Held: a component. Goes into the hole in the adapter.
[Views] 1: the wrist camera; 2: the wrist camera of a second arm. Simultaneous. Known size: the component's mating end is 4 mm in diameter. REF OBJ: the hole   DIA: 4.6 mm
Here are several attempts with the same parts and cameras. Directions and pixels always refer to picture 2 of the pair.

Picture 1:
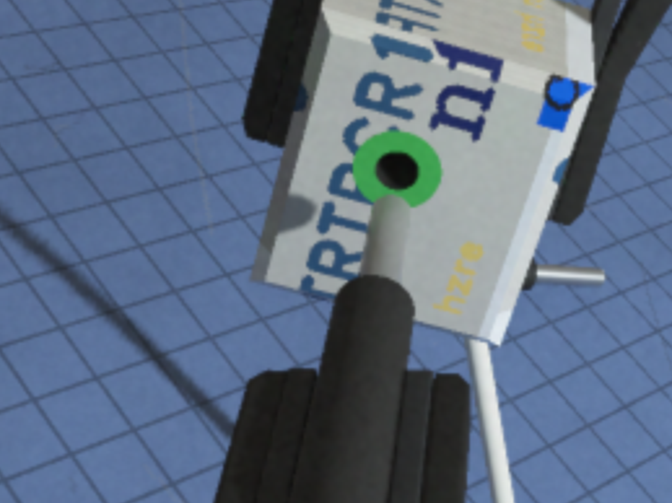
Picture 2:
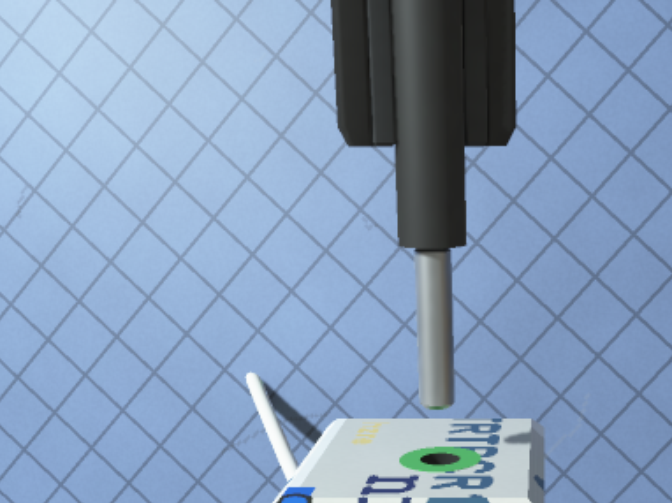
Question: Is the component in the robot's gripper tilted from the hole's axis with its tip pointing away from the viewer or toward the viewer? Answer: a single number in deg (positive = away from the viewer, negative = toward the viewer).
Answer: 0

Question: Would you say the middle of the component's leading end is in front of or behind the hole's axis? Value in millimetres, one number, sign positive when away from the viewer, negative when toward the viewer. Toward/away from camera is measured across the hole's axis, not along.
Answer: 1.3

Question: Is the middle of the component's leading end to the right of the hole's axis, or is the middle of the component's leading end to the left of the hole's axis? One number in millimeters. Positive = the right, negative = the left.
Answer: -0.2

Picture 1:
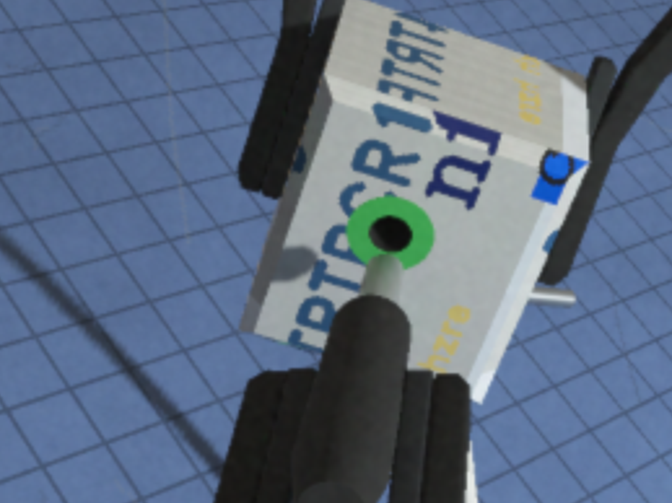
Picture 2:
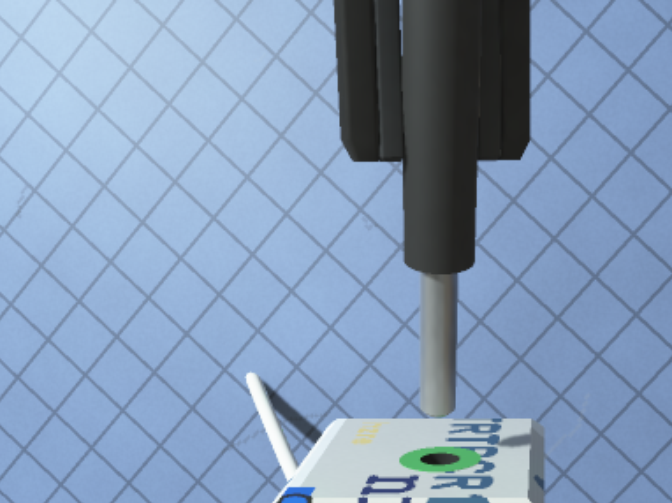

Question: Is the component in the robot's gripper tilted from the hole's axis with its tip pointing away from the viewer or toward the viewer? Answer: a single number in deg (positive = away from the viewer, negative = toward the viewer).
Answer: 15

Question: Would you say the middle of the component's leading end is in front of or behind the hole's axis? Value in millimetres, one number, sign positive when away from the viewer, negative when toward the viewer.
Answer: 1.1

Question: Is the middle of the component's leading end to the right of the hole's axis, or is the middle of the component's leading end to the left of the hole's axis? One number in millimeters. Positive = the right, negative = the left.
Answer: -0.1

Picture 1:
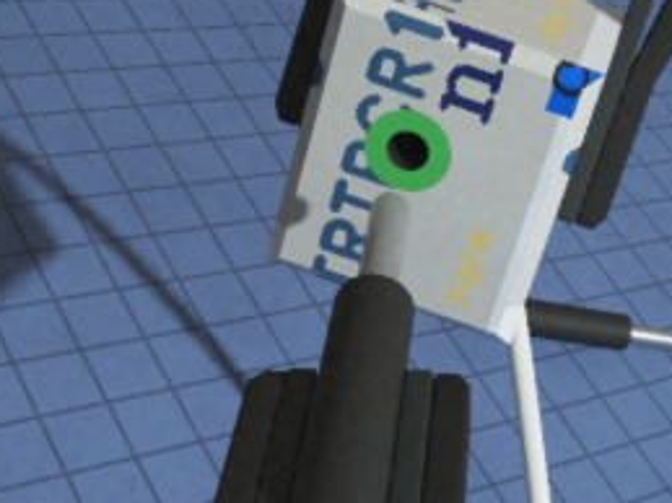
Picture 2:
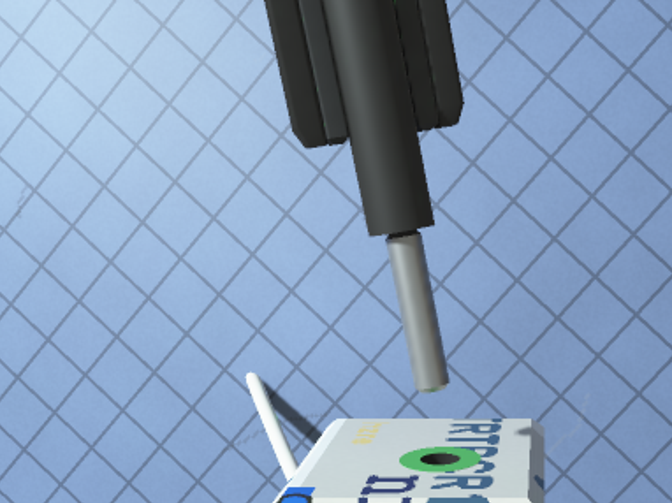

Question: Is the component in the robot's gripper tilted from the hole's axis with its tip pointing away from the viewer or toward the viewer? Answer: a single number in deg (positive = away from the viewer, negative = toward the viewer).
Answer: -4

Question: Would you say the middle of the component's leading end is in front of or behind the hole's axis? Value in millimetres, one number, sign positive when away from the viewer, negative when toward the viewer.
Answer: 2.9

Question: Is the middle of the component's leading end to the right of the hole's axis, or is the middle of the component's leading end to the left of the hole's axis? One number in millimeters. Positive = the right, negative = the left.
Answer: -0.5

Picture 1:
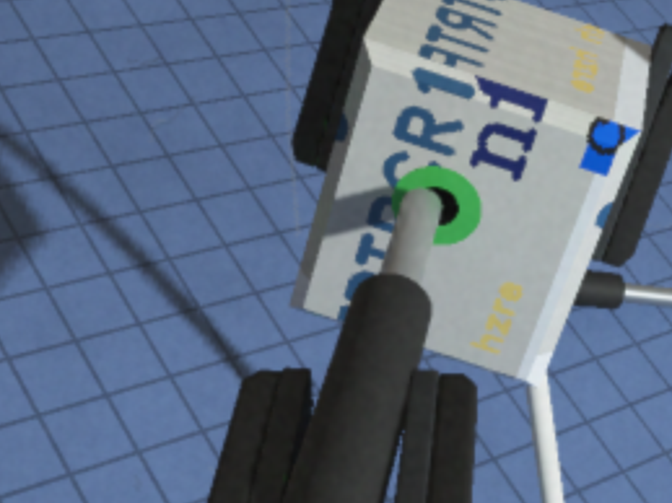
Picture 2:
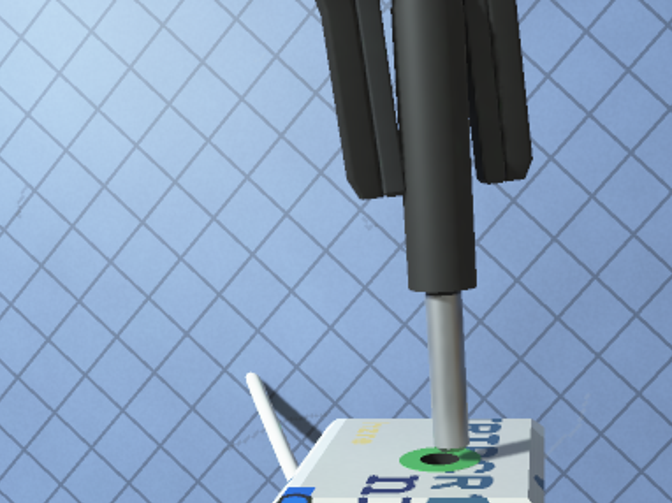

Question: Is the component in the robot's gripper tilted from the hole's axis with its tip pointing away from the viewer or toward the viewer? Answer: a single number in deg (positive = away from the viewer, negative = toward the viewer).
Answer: -1

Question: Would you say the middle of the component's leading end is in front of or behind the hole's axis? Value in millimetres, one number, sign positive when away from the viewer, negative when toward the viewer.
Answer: -1.0

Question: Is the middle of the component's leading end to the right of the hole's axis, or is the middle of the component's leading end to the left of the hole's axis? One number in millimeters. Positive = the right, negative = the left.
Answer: 1.3

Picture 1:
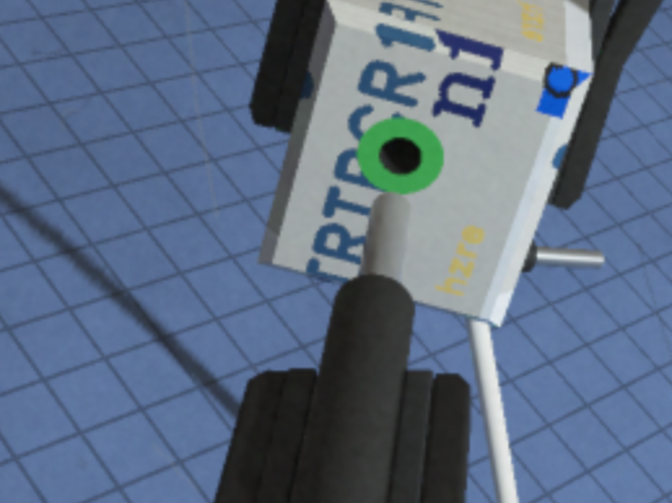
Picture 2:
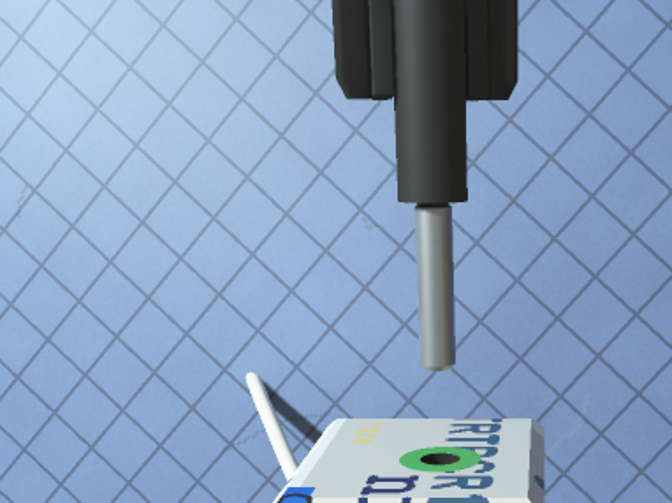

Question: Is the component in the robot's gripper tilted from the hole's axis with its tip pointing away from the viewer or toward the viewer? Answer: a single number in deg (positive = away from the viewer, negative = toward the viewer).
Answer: 0

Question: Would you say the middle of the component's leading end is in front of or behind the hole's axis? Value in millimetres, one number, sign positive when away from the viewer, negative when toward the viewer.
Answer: 0.0

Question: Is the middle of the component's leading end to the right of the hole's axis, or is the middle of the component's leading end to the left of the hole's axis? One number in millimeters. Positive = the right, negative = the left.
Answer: 0.0

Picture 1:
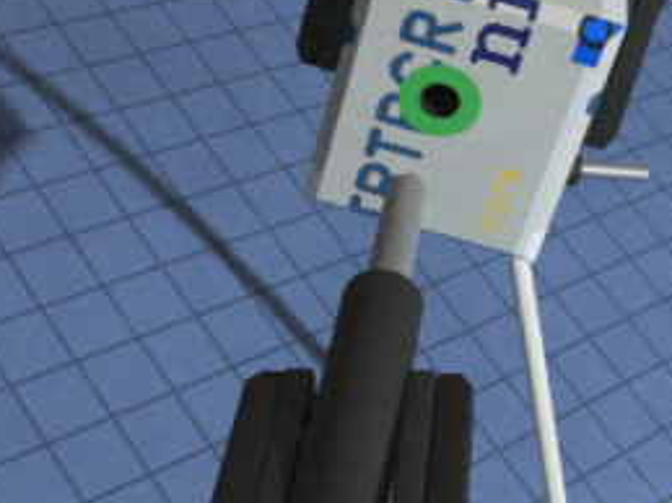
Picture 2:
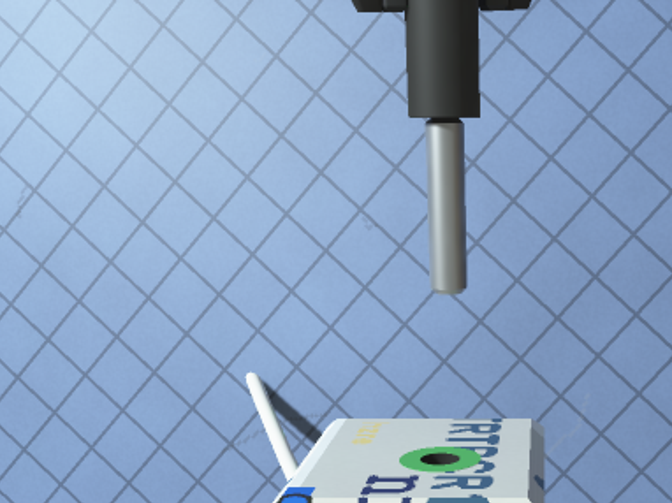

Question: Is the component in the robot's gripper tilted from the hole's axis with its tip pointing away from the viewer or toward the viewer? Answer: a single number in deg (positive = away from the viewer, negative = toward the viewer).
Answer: 0

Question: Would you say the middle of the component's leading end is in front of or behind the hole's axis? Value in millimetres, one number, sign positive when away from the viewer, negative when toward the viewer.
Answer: -1.0

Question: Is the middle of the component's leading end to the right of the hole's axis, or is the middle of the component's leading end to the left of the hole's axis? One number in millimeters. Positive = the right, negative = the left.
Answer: 1.4
